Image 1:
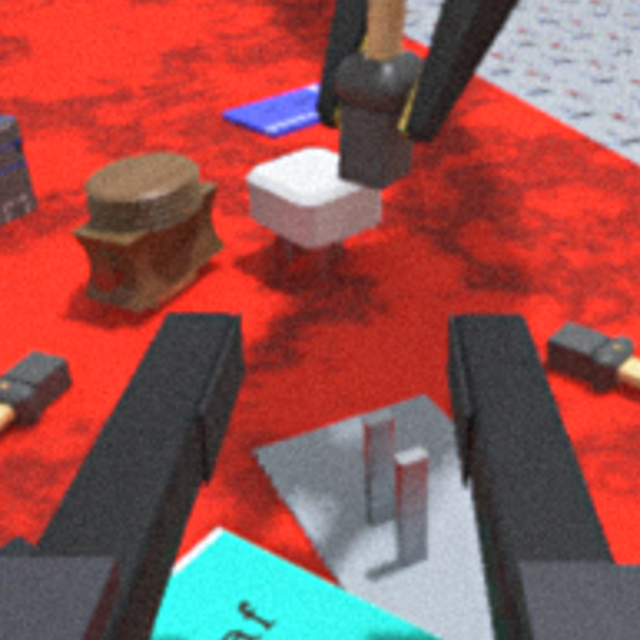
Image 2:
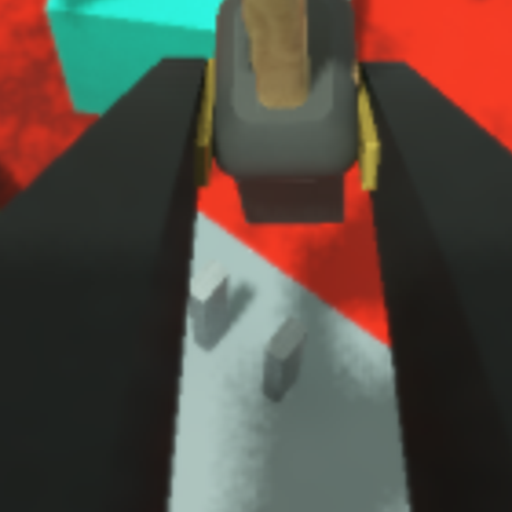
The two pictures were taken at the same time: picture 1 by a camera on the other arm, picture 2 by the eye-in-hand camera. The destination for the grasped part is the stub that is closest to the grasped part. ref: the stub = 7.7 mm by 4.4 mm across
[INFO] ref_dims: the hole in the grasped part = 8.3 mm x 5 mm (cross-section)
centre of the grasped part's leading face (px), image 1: (374, 175)
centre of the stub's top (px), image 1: (378, 417)
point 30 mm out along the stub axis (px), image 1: (374, 316)
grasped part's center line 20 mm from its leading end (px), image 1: (381, 83)
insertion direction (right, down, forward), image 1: [0.03, 0.84, 0.55]
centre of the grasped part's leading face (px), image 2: (295, 165)
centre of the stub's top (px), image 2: (286, 338)
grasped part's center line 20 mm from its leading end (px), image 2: (286, 86)
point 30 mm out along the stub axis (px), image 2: (294, 281)
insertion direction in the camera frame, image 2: [-0.01, 0.50, 0.87]
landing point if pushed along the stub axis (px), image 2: (276, 330)
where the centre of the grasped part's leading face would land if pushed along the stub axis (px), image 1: (381, 422)

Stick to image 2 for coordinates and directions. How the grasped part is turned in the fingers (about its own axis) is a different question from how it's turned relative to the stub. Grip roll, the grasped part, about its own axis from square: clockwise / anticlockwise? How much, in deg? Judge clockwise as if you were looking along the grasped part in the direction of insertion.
0 degrees

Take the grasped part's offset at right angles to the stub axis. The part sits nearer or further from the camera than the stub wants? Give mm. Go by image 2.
Further, 1.2 mm.

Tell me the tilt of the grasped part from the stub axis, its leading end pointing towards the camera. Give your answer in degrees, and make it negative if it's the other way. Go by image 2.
-4

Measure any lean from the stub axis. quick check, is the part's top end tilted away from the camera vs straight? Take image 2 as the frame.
no

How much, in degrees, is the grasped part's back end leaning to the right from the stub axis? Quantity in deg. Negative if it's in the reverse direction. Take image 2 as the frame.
-5

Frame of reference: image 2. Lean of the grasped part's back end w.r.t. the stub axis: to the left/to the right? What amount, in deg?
5 degrees left

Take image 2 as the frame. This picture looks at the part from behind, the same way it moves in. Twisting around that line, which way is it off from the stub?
Counterclockwise.

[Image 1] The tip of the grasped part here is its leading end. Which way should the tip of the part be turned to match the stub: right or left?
Right
